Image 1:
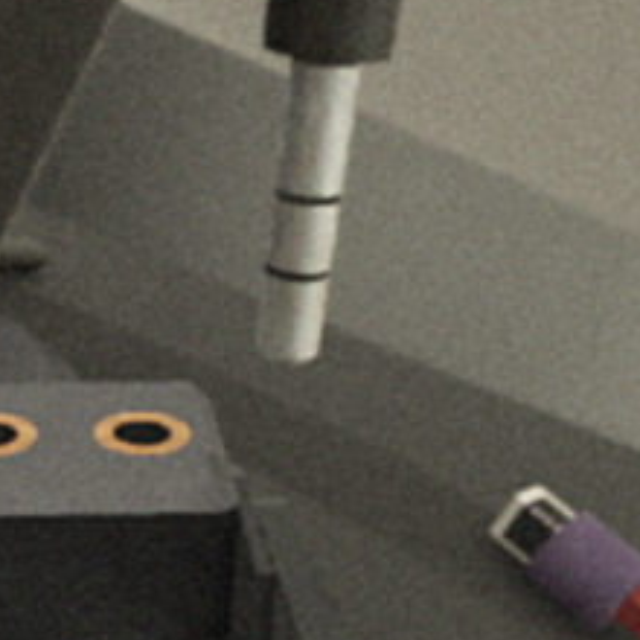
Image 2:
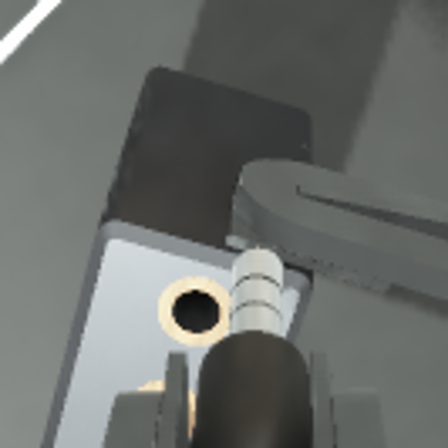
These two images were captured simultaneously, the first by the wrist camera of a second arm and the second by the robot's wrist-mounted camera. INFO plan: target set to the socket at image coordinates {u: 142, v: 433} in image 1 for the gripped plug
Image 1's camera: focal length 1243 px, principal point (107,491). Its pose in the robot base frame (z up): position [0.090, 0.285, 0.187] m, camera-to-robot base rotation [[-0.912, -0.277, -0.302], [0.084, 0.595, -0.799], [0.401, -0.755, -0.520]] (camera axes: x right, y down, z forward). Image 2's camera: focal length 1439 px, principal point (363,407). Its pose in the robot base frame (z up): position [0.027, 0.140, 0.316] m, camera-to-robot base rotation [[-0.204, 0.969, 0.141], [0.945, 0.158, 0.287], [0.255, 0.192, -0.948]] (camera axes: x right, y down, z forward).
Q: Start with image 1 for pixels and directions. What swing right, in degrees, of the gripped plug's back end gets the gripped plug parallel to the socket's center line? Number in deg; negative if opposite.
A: -2

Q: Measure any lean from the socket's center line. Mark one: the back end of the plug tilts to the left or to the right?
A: right

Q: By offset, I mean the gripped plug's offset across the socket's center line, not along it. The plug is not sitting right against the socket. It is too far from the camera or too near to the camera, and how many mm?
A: Too near to the camera, by 2.9 mm.

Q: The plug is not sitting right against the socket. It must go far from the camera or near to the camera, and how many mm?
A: Far from the camera, by 2.9 mm.

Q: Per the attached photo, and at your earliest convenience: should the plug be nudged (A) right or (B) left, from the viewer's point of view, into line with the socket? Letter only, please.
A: B
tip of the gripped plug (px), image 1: (285,356)
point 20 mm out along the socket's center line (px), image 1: (147,257)
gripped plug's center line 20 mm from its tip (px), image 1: (311,161)
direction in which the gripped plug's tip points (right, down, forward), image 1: [-0.06, 0.87, 0.48]
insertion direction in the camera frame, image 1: [-0.01, 0.88, 0.48]
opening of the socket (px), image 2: (196,311)
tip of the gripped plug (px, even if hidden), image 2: (258,268)
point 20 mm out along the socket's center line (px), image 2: (185,385)
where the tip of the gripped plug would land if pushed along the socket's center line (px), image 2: (260,232)
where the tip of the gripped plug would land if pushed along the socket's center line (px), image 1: (276,452)

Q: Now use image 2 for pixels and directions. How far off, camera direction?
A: 13.0 mm too close to the camera.

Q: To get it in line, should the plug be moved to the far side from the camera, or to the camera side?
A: To the far side from the camera, 13.0 mm.
